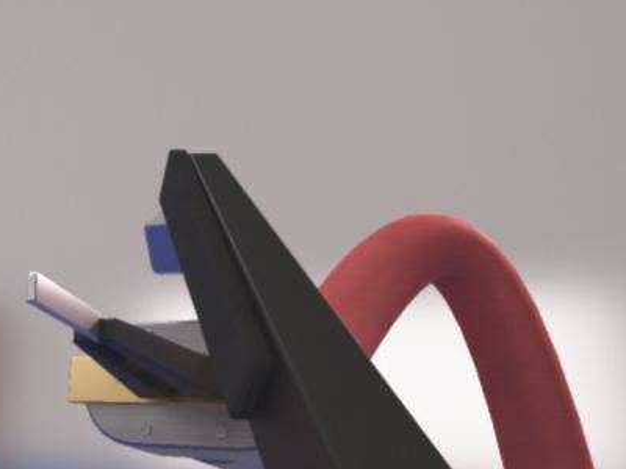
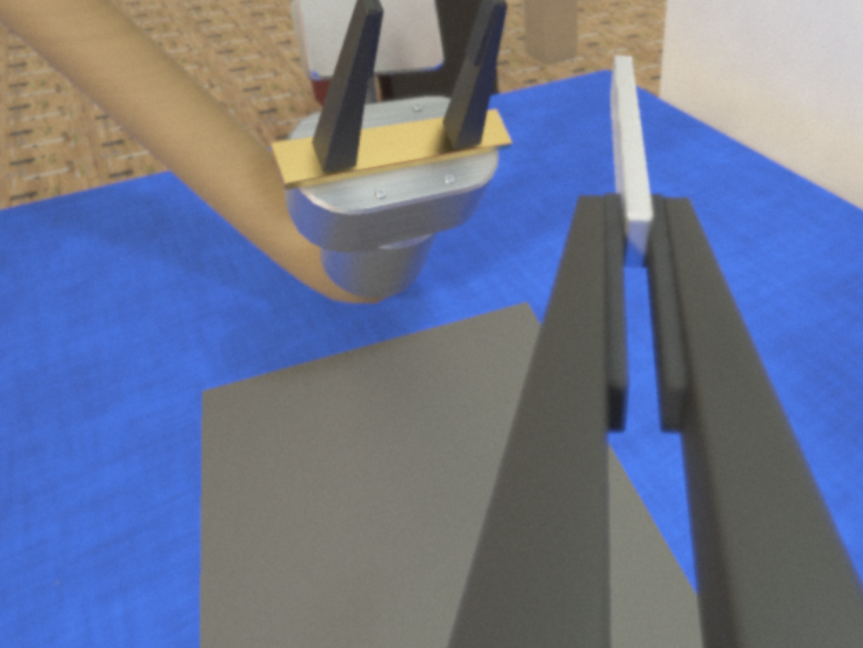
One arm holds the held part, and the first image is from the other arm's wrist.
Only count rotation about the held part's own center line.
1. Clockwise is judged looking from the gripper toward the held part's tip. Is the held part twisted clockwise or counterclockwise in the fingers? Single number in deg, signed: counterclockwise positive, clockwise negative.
-3
